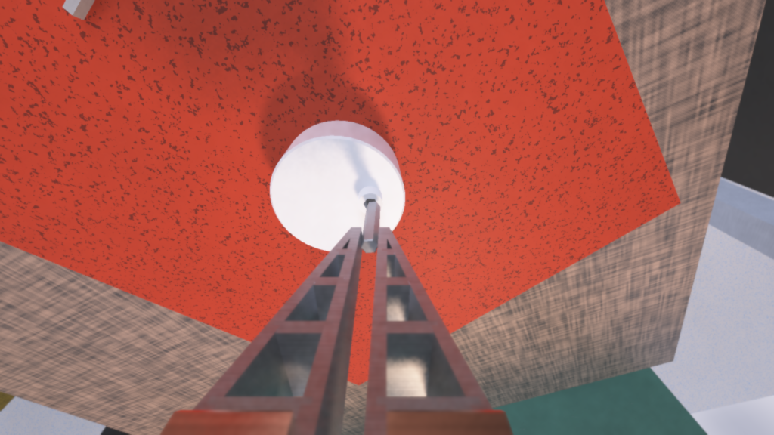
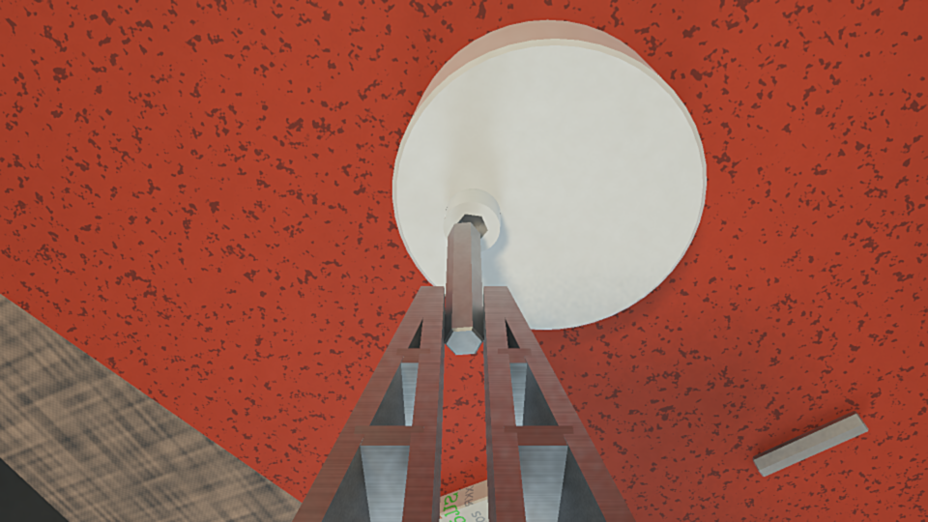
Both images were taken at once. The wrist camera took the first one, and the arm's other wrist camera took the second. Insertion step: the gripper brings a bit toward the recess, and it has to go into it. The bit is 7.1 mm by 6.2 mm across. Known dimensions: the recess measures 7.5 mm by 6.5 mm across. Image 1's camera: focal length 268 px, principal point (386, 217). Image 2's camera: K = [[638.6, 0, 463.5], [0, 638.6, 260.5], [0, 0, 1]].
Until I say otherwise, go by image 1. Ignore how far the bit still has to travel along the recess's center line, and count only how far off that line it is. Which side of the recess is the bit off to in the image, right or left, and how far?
Right, 1.5 mm
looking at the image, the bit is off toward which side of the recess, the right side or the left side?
the right side
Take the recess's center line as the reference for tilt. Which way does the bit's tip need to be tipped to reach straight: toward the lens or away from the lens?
Toward the lens, by 6.2°.
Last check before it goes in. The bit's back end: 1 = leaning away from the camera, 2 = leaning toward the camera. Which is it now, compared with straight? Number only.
2
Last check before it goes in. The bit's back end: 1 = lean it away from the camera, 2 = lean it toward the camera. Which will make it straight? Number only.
1
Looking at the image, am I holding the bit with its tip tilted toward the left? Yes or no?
No
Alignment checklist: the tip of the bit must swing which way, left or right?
left
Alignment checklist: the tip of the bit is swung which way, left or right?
right
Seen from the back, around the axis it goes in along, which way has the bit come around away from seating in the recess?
Counterclockwise
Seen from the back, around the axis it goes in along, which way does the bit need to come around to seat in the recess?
Clockwise
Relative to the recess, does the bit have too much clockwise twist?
No.
